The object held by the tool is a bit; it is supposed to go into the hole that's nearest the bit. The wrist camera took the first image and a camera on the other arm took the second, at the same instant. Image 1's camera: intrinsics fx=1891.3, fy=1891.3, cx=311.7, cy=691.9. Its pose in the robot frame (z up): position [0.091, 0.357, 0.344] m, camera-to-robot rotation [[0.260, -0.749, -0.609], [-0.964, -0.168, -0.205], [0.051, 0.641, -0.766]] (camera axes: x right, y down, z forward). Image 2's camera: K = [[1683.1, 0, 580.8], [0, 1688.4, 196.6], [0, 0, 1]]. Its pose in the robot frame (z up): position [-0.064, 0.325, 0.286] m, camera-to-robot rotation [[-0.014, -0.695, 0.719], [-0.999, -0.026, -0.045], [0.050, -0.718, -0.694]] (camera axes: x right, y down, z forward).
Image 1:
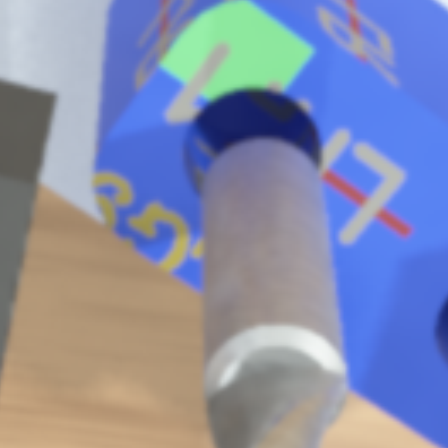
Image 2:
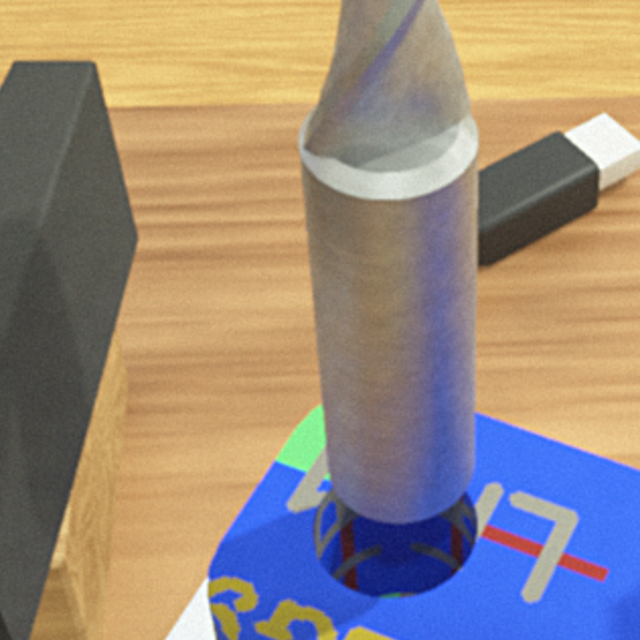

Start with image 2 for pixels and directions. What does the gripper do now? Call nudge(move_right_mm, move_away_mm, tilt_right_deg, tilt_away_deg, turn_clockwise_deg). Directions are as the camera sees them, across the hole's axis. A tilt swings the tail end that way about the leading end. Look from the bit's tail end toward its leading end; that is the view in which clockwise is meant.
nudge(-0.7, 0.2, 0, 0, 0)
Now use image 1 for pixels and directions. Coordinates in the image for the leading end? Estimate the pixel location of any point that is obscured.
(262, 192)
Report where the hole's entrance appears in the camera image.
(252, 154)
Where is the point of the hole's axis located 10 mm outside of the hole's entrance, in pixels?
(255, 200)
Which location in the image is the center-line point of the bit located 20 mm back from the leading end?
(269, 295)
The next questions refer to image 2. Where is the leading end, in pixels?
(402, 470)
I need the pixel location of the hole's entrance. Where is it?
(395, 526)
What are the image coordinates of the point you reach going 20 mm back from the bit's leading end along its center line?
(395, 299)
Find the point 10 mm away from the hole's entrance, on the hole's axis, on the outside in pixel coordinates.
(392, 452)
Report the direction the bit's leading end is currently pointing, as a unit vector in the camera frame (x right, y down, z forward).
[-0.05, 0.72, 0.70]
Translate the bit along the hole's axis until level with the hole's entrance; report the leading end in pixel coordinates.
(404, 527)
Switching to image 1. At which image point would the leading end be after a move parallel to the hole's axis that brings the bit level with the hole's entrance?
(259, 157)
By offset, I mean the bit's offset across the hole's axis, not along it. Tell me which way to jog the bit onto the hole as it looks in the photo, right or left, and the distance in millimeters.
Left, 1 millimeter
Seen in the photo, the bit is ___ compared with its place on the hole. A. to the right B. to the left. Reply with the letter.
A
